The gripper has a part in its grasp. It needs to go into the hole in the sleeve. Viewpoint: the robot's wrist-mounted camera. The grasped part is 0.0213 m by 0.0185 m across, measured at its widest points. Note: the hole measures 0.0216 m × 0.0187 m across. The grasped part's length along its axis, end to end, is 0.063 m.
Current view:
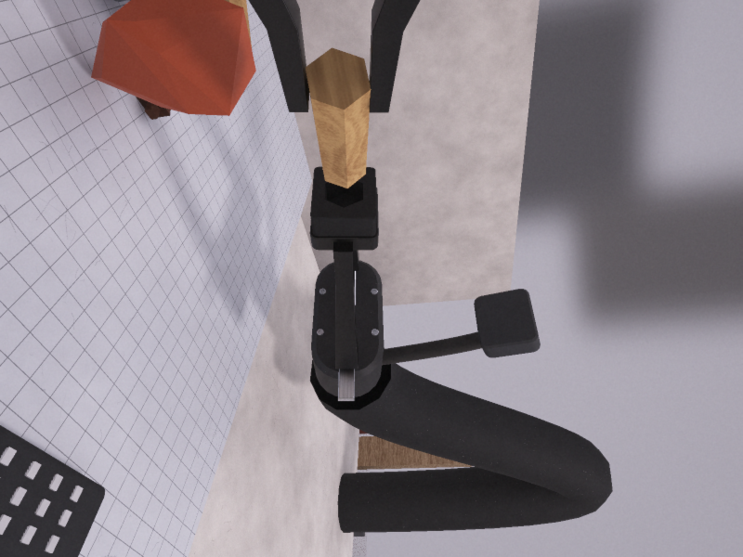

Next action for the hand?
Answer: Tilt the part's back end 22 deg away from the viewer, pivoting on its tip. Turn it 11 deg clockwise, as seen from its back end. Shift the part 4.1 mm away from the viewer. Then push it straight in.
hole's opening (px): [344, 191]
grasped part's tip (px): [343, 166]
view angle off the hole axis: 44 deg
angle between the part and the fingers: 15 deg
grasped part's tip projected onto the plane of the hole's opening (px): [344, 197]
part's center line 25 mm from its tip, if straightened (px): [341, 119]
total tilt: 22 deg
